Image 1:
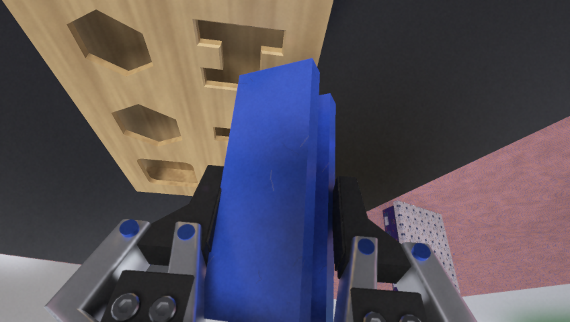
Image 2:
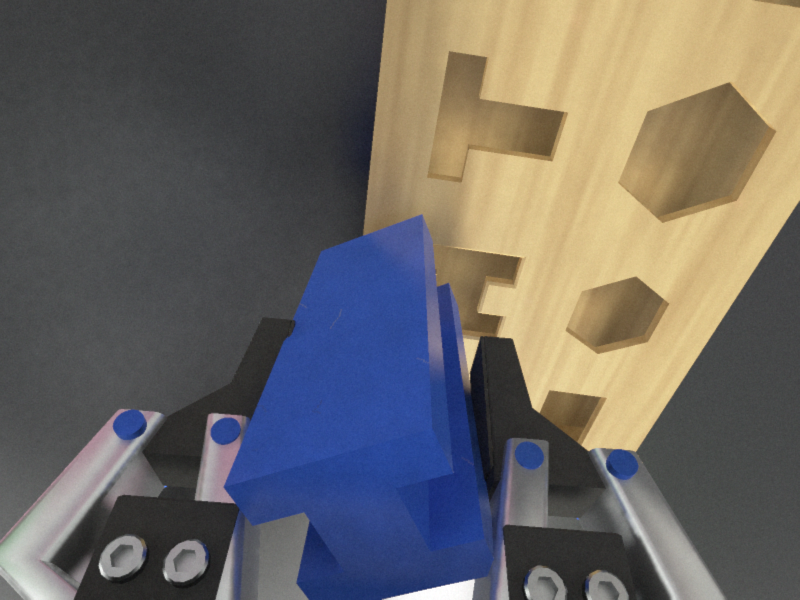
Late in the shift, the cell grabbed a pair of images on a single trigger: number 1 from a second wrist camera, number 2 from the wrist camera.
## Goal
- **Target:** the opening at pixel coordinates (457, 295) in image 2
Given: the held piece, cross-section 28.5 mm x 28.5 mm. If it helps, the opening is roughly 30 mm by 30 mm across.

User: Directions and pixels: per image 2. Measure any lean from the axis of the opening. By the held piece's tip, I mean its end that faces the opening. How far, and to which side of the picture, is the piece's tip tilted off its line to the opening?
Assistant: 2° to the left
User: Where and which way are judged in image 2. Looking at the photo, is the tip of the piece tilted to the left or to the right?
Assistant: To the left.
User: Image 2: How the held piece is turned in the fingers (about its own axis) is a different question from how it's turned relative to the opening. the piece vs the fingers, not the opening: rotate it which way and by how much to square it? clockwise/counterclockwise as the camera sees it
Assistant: clockwise, 26°
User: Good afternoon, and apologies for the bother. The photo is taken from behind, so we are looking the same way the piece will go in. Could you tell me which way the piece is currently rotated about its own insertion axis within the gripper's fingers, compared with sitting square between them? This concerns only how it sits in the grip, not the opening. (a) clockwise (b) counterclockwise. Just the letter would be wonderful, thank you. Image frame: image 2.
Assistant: b
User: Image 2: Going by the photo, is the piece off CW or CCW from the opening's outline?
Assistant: It's off 29° CCW.
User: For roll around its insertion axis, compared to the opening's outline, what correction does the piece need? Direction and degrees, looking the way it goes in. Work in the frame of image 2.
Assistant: Clockwise 29°
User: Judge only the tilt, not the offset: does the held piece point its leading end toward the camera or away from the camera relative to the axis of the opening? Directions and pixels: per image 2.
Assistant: Away
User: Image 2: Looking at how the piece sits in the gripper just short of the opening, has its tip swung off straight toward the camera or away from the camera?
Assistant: Its tip has swung 9° away from the camera.
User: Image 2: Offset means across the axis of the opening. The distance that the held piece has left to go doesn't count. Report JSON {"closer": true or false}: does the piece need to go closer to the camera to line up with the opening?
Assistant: {"closer": false}
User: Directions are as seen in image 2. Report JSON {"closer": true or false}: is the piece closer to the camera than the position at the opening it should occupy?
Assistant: {"closer": true}
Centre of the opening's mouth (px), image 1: (240, 61)
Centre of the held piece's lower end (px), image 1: (290, 90)
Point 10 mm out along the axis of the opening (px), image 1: (237, 80)
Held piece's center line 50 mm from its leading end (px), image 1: (279, 217)
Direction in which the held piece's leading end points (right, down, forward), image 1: [0.07, -0.91, 0.41]
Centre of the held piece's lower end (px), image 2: (391, 279)
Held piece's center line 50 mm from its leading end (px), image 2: (380, 395)
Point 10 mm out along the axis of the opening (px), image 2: (459, 316)
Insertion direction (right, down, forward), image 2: [0.06, -0.59, 0.80]
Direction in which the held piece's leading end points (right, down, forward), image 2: [0.02, -0.47, 0.88]
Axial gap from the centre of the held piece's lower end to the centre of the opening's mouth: 5.8 mm
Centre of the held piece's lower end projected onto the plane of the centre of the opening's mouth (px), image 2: (392, 267)
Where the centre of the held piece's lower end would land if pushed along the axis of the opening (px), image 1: (290, 79)
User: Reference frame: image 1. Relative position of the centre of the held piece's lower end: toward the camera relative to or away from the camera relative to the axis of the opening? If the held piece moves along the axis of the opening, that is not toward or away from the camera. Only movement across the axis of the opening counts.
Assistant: Away
